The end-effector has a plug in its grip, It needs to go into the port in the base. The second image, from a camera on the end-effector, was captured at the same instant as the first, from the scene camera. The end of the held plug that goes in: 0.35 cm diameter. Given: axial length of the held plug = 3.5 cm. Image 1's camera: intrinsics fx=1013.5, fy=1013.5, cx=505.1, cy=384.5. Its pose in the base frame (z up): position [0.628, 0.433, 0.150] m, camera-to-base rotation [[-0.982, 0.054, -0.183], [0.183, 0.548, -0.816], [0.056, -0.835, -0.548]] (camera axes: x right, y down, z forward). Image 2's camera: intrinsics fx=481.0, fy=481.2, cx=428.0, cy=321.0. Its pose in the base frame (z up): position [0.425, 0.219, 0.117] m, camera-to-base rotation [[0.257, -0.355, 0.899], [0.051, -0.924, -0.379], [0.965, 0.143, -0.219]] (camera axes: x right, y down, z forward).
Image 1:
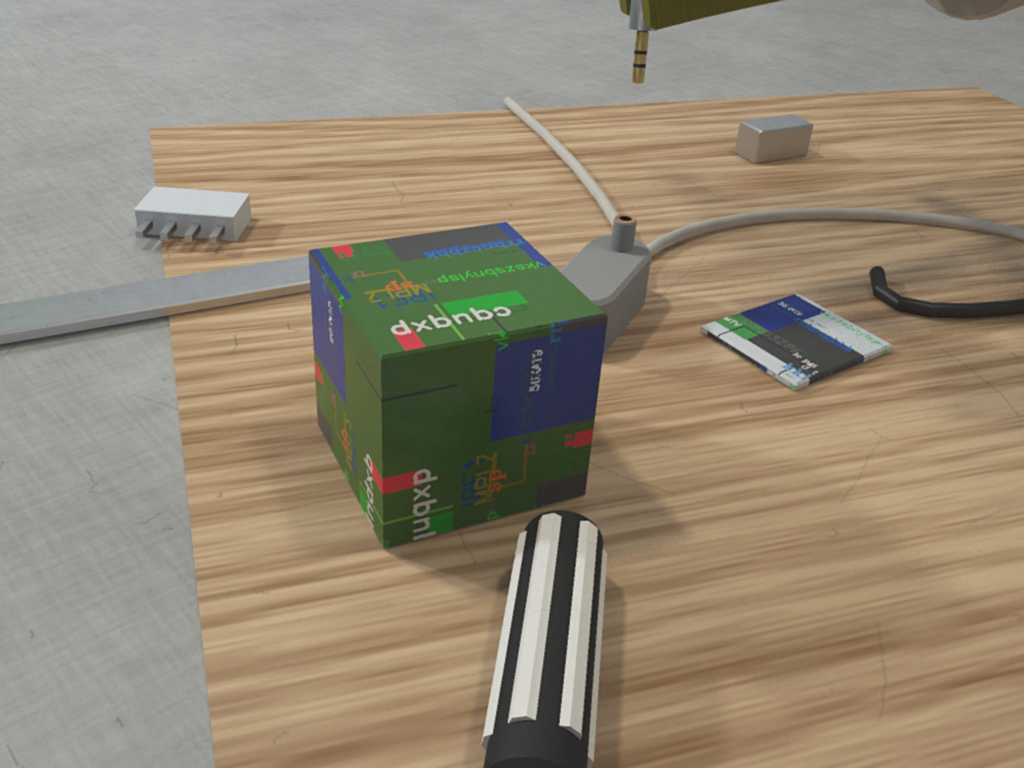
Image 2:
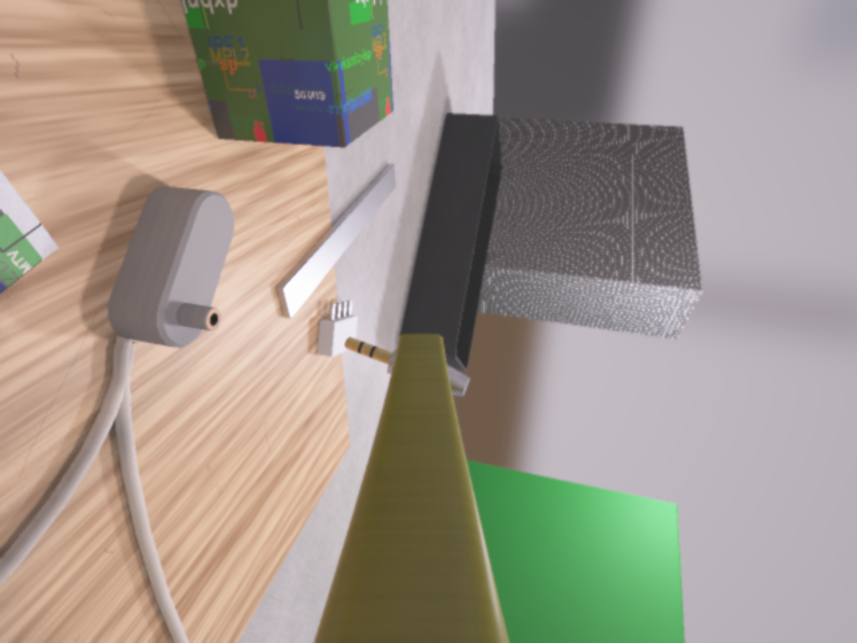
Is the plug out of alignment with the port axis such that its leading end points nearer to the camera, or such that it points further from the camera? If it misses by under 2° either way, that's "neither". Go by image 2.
nearer

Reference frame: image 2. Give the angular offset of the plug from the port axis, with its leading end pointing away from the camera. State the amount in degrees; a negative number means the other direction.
-3

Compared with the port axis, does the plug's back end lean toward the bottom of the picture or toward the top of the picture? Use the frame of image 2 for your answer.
down

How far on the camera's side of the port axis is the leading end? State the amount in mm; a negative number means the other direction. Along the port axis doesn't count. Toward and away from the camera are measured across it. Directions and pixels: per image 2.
-2

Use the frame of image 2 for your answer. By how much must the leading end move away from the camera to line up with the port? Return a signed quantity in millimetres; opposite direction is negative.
-2

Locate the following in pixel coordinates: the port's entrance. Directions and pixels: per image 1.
(625,218)

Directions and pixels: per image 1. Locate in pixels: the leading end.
(637,83)

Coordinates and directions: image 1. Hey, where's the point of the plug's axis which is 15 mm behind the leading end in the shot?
(643,26)

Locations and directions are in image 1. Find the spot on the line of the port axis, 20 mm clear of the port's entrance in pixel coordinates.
(633,154)

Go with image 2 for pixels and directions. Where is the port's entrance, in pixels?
(213,319)

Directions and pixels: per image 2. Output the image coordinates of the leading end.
(346,341)

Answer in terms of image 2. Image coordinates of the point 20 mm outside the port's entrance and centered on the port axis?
(276,329)

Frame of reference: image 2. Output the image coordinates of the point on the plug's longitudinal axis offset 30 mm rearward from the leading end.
(449,381)

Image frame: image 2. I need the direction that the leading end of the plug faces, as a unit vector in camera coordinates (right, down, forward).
[-0.93, -0.33, 0.17]

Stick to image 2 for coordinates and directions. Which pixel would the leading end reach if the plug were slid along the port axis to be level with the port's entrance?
(217,320)

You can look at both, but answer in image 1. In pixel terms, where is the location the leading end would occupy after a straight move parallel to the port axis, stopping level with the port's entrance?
(620,217)

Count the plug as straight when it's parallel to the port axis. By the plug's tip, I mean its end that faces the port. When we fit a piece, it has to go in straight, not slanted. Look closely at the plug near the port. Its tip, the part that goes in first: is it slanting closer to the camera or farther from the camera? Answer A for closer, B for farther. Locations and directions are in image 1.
A

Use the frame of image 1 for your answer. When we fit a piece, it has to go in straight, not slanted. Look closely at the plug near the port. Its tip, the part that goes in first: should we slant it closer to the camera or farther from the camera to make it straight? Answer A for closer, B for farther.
B

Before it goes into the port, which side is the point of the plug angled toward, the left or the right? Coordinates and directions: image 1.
It's angled toward the right.

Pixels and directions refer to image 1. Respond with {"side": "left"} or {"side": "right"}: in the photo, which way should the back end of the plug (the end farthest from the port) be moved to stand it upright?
{"side": "right"}
